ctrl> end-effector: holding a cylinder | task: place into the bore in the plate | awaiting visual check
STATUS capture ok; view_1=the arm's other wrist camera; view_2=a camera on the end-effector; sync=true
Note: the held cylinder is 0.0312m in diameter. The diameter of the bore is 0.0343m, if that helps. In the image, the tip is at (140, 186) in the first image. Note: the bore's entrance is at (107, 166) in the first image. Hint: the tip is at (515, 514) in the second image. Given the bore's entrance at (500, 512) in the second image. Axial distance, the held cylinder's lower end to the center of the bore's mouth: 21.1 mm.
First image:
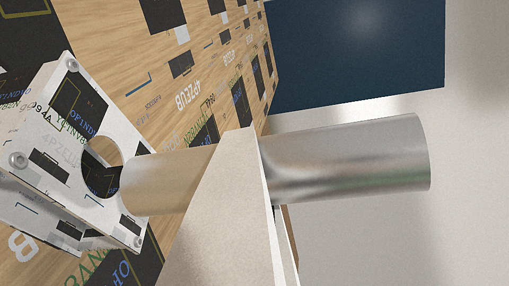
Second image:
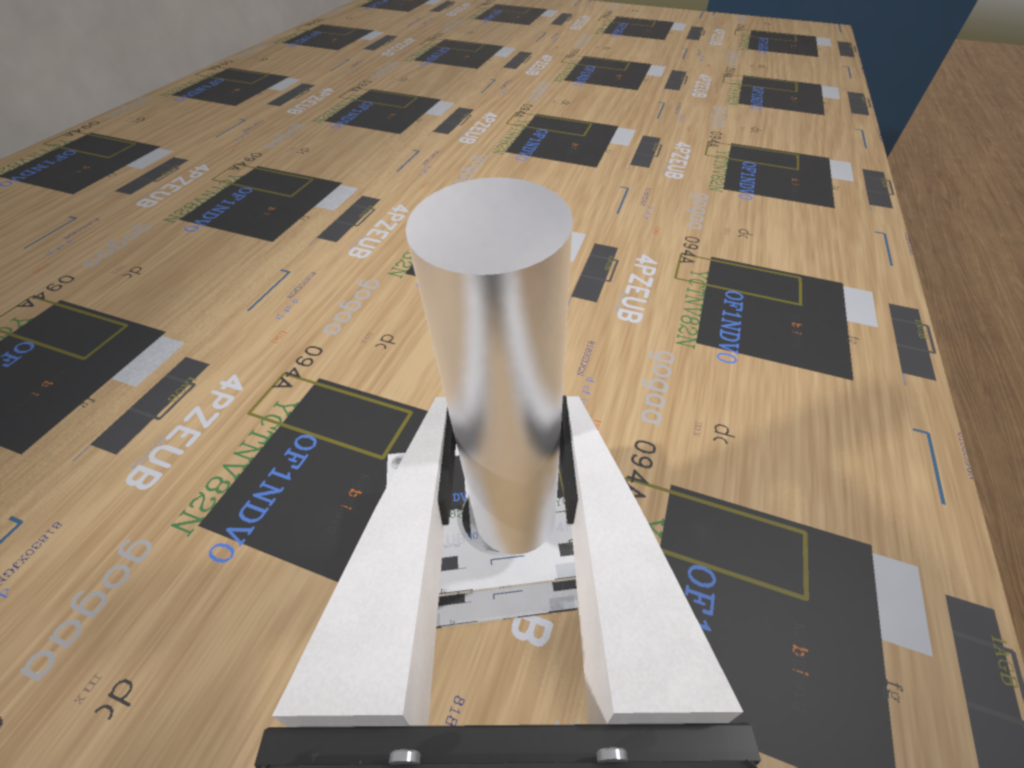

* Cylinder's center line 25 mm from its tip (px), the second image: (512, 484)
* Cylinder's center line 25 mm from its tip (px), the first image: (184, 180)

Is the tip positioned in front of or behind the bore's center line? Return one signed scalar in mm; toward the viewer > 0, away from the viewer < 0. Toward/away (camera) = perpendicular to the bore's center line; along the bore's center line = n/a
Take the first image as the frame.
3.4

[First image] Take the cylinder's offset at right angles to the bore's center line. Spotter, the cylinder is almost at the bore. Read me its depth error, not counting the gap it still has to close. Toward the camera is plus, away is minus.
+3.4 mm
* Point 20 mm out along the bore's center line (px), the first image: (140, 161)
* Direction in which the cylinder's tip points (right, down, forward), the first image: [-0.95, 0.14, 0.29]
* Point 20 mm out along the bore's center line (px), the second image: (500, 489)

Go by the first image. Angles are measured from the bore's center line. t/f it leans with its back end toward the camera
true

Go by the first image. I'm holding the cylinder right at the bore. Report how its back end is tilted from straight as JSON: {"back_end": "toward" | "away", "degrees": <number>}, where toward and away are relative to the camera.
{"back_end": "toward", "degrees": 3}
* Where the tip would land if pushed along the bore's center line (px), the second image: (514, 537)
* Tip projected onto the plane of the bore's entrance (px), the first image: (105, 190)
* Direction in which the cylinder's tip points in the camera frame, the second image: [0.04, 0.63, 0.78]
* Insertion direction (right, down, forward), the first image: [-0.96, 0.14, 0.23]

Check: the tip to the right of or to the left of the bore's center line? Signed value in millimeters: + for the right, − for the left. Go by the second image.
6.0

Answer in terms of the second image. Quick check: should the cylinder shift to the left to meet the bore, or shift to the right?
It should shift to the left.

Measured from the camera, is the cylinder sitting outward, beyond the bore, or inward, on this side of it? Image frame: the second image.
Inward

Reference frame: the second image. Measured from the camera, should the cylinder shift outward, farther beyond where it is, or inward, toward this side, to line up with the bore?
Outward
